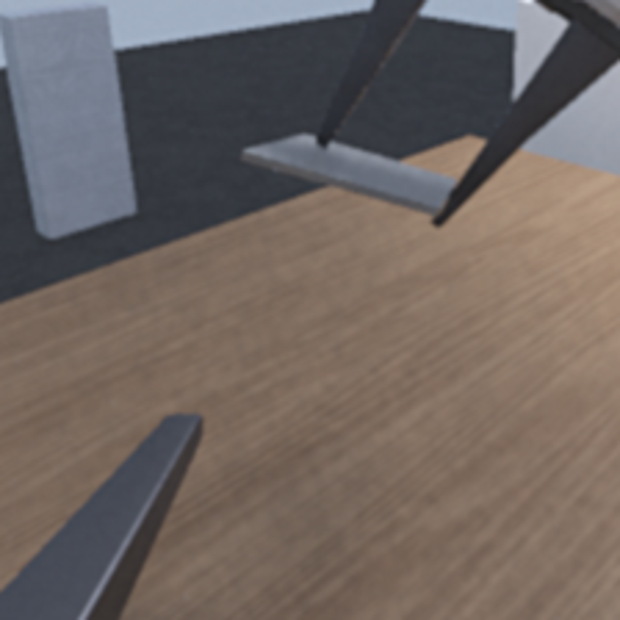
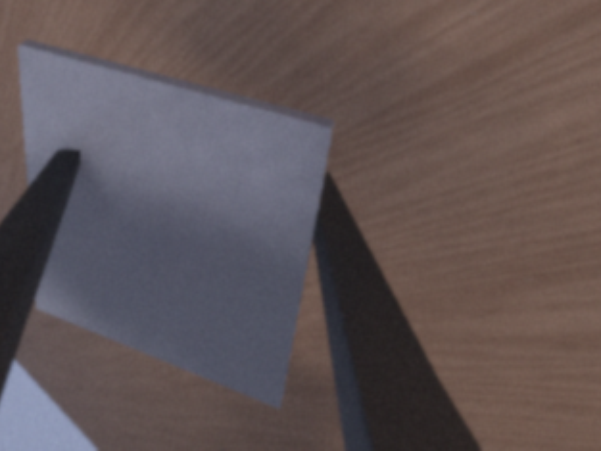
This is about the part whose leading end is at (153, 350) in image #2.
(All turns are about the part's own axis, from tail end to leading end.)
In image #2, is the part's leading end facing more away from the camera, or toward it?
away
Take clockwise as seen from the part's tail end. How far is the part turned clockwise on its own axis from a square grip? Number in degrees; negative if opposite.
19
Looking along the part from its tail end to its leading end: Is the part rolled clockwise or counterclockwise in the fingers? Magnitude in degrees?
clockwise, 19°
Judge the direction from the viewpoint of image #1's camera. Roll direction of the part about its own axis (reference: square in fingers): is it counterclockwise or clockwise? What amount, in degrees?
counterclockwise, 19°
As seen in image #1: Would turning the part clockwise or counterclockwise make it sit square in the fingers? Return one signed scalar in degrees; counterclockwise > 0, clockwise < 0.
-19
